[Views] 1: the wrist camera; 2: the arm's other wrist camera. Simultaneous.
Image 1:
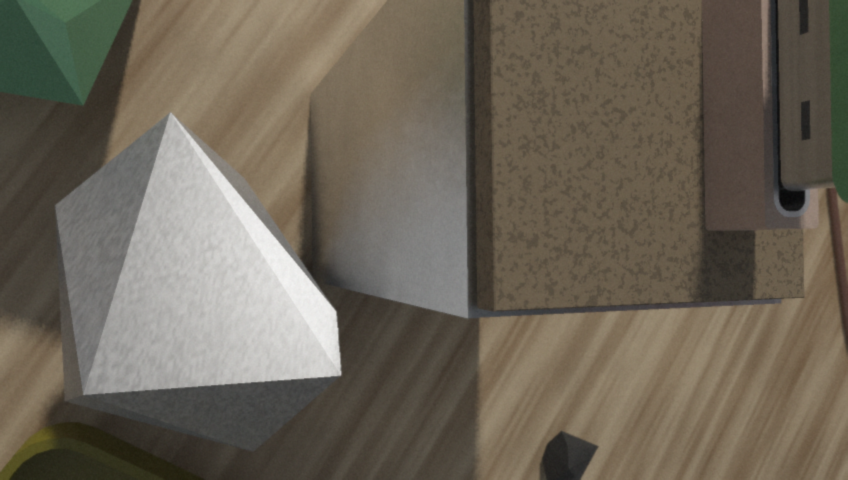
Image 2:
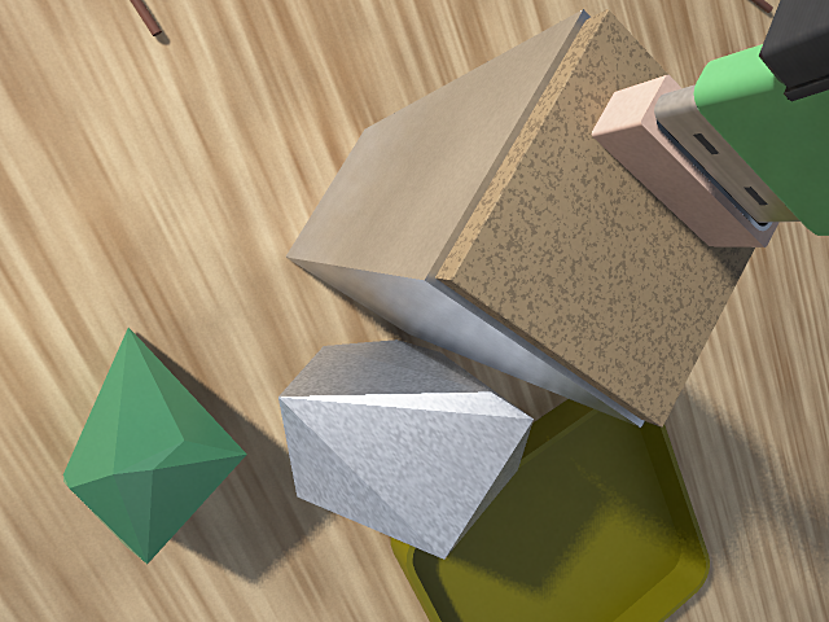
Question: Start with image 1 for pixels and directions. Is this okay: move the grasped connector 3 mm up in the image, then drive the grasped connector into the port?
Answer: No. That move goes the wrong way. Shift the grasped connector 3 mm down in the image. Then slide it straight in.
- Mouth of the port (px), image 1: (790, 97)
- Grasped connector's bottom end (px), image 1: (790, 76)
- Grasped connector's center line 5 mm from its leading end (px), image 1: (825, 66)
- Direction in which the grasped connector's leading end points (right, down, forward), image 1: [-0.32, 0.01, 0.95]
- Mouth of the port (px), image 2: (719, 166)
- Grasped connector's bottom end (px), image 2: (714, 162)
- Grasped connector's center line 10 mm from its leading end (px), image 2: (777, 153)
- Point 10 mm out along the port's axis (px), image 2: (782, 158)
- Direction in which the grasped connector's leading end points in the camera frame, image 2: [-0.39, -0.11, 0.92]
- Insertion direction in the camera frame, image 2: [-0.39, -0.11, 0.92]
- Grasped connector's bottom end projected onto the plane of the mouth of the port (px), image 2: (708, 162)
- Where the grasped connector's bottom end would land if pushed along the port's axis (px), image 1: (783, 78)
